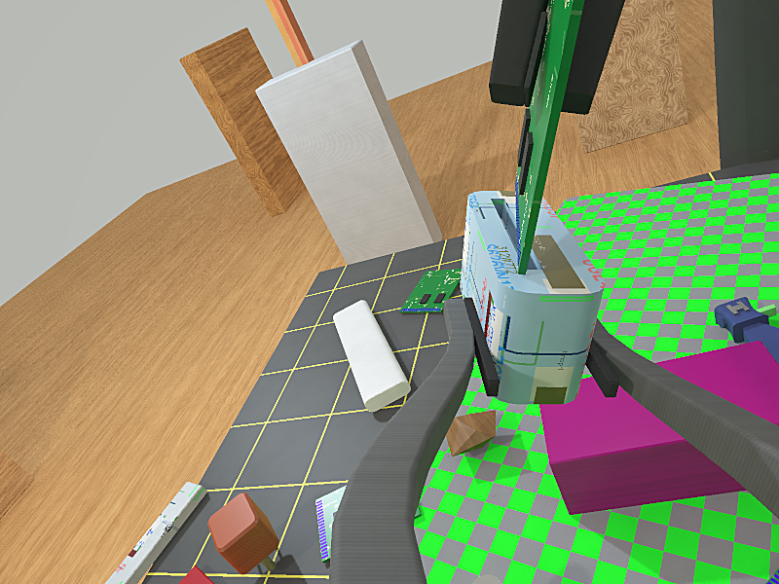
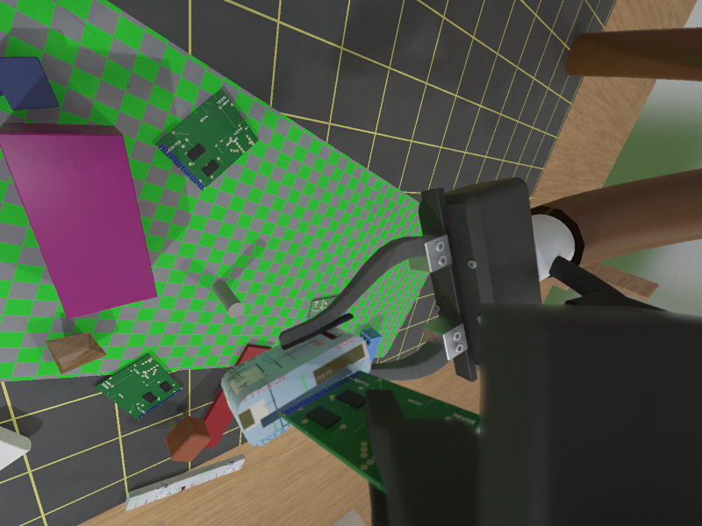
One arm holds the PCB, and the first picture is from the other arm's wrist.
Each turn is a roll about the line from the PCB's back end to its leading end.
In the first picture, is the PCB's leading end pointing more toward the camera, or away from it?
Away

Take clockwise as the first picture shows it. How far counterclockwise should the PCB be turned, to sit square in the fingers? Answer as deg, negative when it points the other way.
-11

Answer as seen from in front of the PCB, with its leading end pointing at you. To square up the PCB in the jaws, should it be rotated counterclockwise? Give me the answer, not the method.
Yes
